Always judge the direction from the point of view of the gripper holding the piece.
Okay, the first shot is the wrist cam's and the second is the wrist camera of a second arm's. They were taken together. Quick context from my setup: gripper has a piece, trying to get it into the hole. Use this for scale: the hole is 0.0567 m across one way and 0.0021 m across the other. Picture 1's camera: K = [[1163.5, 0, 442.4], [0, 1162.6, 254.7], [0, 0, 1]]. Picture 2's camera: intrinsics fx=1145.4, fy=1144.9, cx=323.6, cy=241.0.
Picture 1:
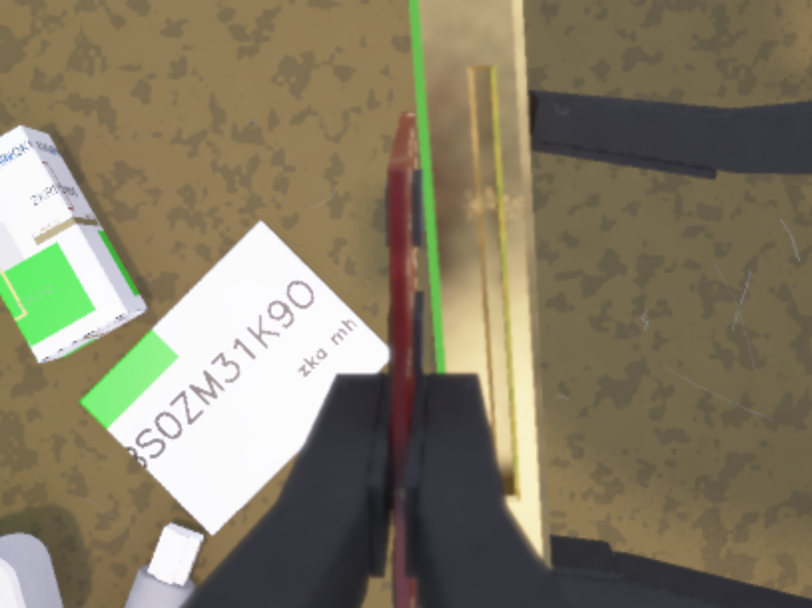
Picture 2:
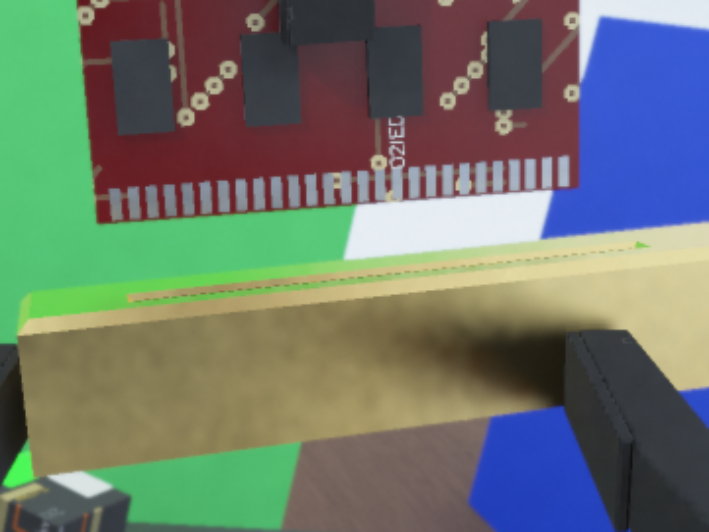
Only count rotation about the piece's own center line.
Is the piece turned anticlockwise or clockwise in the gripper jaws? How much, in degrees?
0°
